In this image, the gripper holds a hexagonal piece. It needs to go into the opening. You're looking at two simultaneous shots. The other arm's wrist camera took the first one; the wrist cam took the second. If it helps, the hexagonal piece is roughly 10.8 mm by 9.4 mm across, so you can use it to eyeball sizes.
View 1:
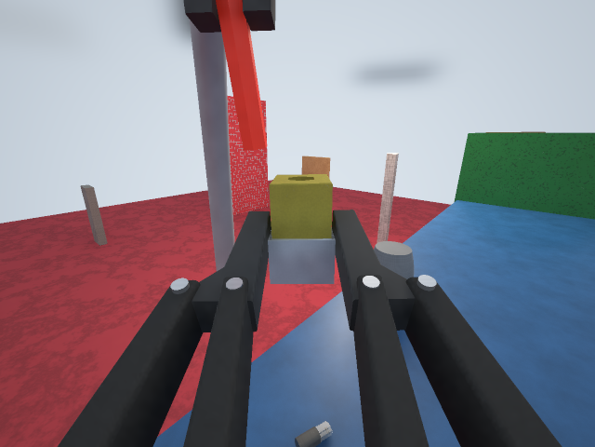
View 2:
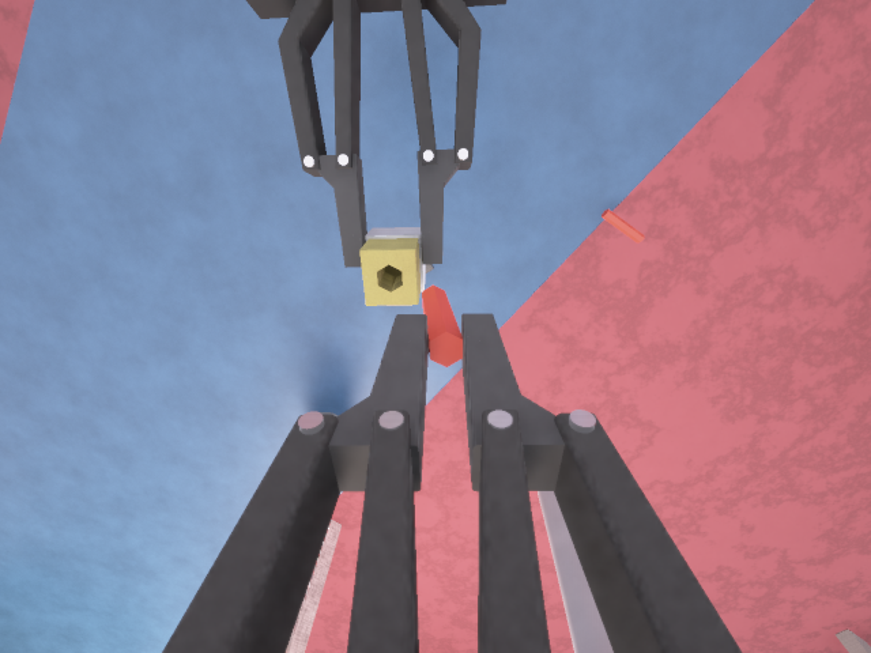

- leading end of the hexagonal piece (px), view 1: [255, 148]
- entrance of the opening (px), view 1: [301, 178]
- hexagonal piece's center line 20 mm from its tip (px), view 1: [246, 96]
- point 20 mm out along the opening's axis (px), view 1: [300, 127]
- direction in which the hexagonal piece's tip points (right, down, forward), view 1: [0.11, 0.91, 0.39]
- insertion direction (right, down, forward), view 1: [0.02, 0.95, 0.31]
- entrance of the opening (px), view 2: [389, 278]
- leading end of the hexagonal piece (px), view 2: [433, 297]
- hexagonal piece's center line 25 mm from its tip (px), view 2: [438, 316]
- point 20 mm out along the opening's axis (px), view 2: [383, 294]
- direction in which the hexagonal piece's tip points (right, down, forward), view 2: [-0.07, -0.34, 0.94]
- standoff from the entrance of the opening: 12.2 mm
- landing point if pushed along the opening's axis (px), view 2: [434, 287]
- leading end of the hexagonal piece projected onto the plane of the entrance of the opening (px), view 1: [257, 177]
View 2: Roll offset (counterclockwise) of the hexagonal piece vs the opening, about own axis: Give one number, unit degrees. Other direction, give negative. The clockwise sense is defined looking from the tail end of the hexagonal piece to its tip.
0
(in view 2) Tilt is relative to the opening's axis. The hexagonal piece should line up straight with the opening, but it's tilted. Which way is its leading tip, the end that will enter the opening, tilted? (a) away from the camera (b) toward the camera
a
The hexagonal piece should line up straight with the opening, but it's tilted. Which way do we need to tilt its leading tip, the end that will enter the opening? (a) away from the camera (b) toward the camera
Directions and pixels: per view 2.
b
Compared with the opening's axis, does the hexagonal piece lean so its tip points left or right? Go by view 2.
left
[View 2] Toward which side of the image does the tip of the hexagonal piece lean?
Left
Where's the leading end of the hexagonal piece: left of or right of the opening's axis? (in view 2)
right
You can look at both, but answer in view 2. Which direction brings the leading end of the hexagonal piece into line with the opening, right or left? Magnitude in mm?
19.7 mm left
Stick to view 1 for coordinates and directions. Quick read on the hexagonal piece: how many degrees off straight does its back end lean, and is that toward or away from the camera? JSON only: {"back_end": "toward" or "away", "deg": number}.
{"back_end": "toward", "deg": 5}
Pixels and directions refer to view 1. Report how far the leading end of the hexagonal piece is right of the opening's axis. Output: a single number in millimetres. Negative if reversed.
-18.6
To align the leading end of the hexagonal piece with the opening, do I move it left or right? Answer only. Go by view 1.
right
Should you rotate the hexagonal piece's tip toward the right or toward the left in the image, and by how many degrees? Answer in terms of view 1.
Toward the left, 6°
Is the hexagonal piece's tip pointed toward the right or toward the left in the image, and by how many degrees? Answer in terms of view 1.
Toward the right, 6°
